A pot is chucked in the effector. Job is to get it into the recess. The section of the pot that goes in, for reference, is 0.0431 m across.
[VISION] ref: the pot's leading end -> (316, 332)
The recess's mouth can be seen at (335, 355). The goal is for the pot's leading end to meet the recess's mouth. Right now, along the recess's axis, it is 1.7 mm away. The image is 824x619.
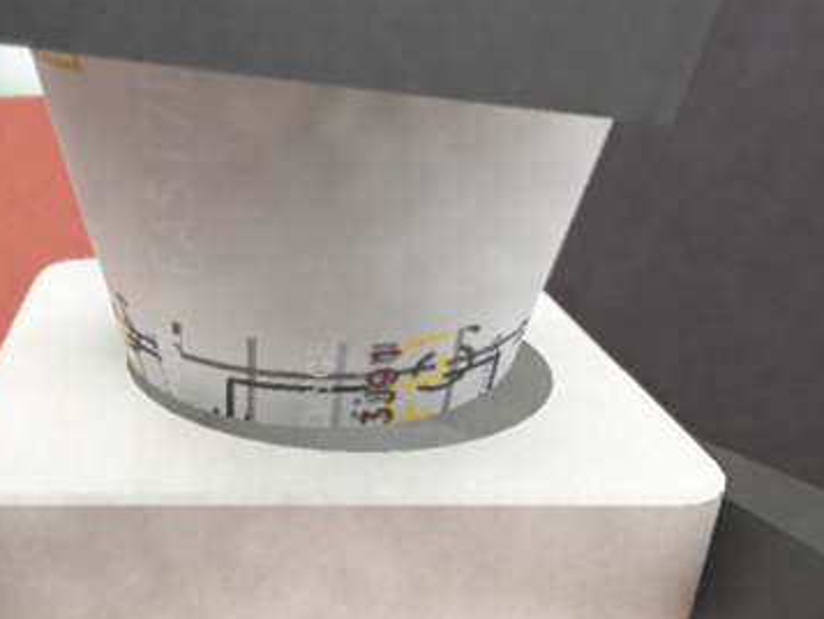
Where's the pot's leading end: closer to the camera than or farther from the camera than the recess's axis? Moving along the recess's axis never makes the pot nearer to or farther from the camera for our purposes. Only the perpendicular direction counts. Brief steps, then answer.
Leading end at (316, 332), recess at (335, 355)
Gap along the axis ≈ 1.7 mm
Pushed straight in, it lands at (315, 346)
Its miss has a component of 8.3 px farther from the camera
Scale that way ≈ 3.27 px/mm
Offset = 8.3 / 3.27 = 2.5 mm
Answer: farther

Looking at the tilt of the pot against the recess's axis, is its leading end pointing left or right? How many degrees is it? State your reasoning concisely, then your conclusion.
Leading end at (316, 332)
20 mm back along its center line: (322, 155)
If it were straight, that would be at (326, 152)
The difference has a component of 3.7 px left
At about 9.71 px/mm, that's 3.7 / 9.71 = 0.4 mm
Its tail end leans asin(0.4 / 20) = 1° that way, so its leading end points right
Answer: right, 1 degree

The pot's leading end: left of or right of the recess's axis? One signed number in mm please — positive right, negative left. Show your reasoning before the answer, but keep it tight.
Leading end at (316, 332), recess at (335, 355)
Gap along the axis ≈ 1.7 mm
Pushed straight in, it lands at (315, 346)
Its miss has a component of 20.3 px left
Scale that way ≈ 8.94 px/mm
Offset = 20.3 / 8.94 = 2.3 mm
Answer: -2.3

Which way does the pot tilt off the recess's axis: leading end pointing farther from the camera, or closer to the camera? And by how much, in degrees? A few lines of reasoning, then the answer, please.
If it were straight, the pot would be seen about 70° from end-on
It's seen about 66° from end-on
Its tail end leans 70 - 66 = 4° closer to the camera, so its leading end points farther from the camera
Answer: farther, 4 degrees

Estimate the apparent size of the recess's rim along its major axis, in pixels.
426 px

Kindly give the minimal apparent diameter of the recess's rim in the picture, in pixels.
160 px

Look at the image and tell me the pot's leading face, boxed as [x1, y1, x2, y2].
[127, 265, 513, 427]

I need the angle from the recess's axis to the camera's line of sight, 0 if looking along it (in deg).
68 degrees

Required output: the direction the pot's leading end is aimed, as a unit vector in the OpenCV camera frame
[0.03, 0.87, 0.49]
